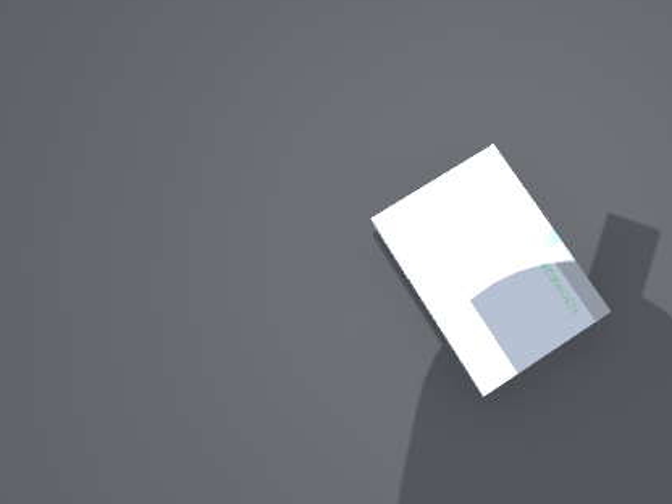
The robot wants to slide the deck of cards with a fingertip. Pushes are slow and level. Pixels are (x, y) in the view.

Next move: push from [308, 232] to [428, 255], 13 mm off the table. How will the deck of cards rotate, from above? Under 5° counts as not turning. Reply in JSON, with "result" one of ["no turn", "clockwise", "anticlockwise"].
{"result": "clockwise"}
